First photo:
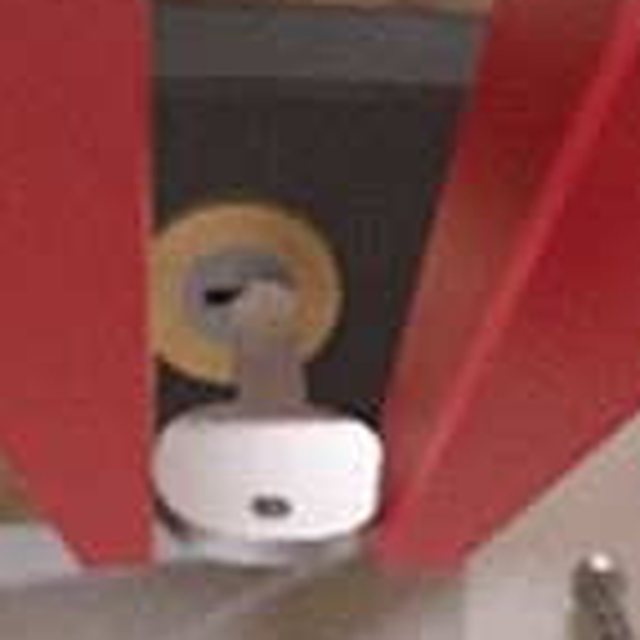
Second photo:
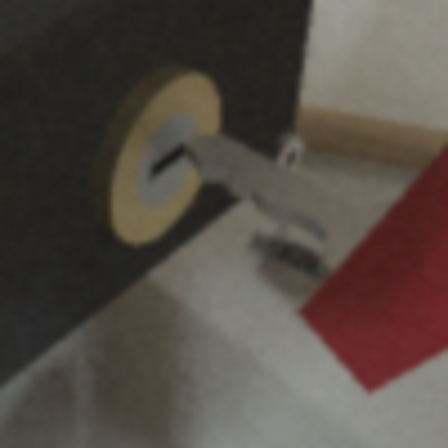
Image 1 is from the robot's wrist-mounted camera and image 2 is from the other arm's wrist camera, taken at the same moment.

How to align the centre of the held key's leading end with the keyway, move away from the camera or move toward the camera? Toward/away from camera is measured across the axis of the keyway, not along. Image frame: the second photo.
toward

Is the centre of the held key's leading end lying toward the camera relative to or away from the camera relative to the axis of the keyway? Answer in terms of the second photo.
away

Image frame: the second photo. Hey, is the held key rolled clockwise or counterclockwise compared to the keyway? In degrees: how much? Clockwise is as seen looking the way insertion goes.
0°

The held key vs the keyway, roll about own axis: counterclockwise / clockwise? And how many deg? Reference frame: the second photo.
0°

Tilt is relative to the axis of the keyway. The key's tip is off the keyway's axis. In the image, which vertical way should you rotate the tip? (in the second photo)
Down
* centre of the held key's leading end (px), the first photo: [262, 289]
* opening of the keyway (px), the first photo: [237, 297]
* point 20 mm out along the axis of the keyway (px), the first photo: [244, 384]
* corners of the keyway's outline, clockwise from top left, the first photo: [203, 287], [271, 288], [270, 306], [203, 306]
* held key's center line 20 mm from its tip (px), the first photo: [265, 381]
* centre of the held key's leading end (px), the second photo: [188, 144]
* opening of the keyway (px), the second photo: [166, 161]
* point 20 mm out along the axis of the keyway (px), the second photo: [284, 218]
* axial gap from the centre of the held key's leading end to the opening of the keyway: 2 mm
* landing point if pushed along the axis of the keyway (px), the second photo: [179, 140]
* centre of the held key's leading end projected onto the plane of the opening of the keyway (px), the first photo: [261, 283]
